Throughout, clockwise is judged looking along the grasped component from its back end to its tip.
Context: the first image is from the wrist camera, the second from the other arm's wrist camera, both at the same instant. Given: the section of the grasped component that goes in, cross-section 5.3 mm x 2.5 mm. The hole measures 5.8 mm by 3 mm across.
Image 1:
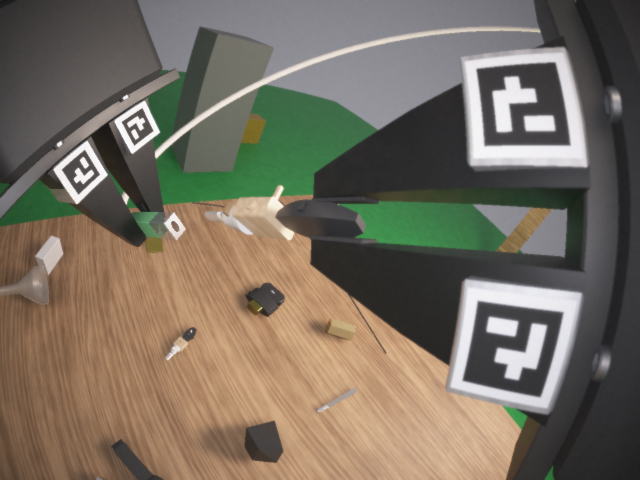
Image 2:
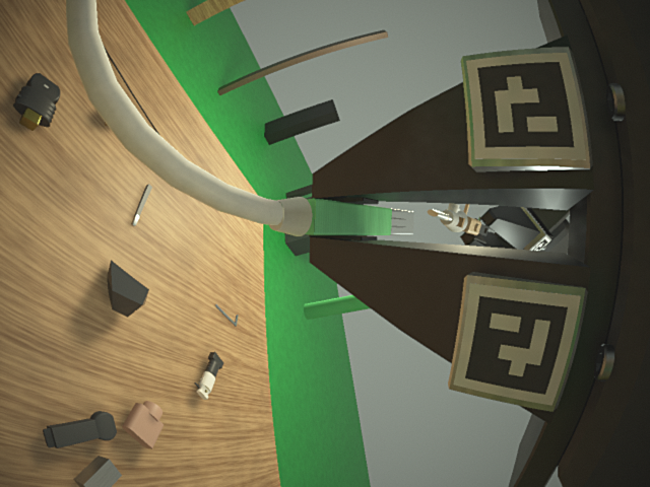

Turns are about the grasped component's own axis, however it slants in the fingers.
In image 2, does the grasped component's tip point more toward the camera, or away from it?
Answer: Toward

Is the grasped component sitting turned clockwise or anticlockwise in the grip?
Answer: Clockwise

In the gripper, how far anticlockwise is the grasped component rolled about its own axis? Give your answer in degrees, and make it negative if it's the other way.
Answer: -31

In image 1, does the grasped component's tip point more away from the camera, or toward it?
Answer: Away
